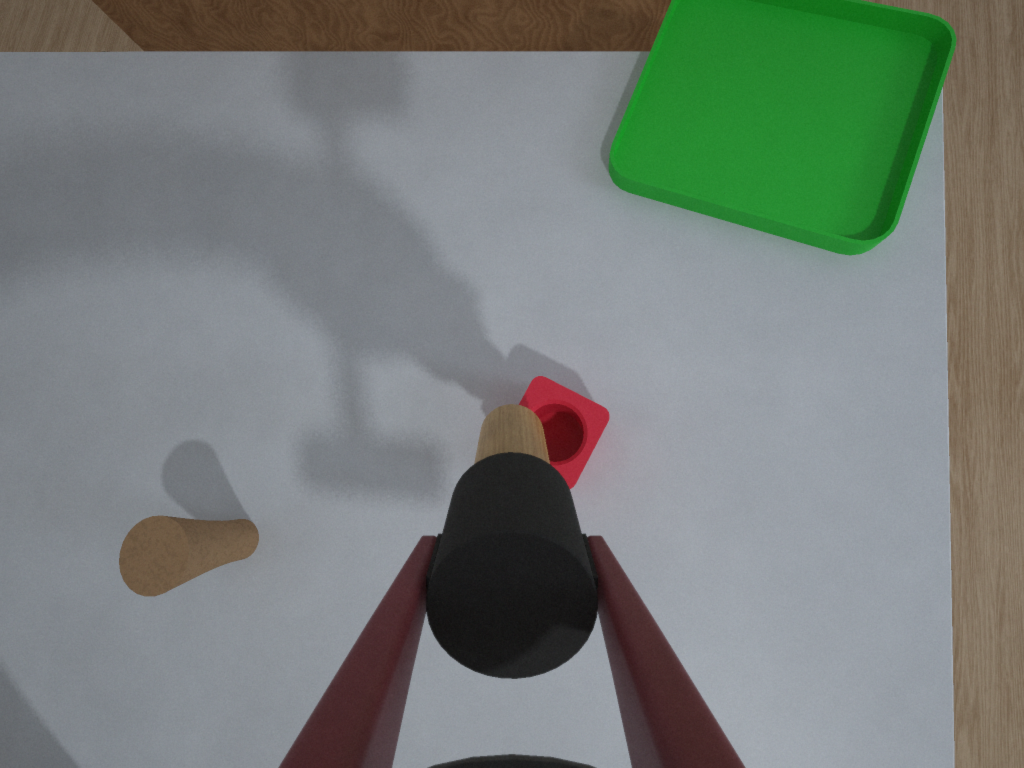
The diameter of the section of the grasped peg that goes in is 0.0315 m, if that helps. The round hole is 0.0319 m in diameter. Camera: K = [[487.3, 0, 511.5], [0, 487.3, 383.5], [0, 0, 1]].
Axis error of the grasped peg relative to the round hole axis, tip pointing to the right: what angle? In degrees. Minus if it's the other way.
-7
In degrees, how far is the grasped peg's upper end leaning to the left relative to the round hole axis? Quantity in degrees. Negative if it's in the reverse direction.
-7
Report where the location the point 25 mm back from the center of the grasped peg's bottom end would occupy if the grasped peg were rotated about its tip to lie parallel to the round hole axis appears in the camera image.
(504, 428)
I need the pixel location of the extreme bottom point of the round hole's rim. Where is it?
(554, 461)
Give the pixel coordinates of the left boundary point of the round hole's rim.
(525, 432)
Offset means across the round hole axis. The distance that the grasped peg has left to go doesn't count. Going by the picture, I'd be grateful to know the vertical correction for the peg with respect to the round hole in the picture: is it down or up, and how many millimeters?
Up, 2.5 mm
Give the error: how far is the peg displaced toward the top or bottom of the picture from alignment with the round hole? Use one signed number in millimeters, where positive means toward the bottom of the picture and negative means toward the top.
+2.5 mm
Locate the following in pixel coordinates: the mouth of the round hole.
(554, 432)
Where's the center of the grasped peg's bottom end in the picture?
(511, 433)
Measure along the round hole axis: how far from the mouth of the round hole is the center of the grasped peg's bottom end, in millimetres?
Can't tell exactly from nearly end-on: probably 13 to 41 mm. A look from the side would help.
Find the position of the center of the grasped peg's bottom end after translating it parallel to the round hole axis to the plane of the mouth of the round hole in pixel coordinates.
(517, 437)
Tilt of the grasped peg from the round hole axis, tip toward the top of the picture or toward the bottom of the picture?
Up
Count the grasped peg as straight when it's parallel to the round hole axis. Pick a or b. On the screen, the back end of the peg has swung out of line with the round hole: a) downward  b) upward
a
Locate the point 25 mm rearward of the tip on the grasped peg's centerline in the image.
(511, 451)
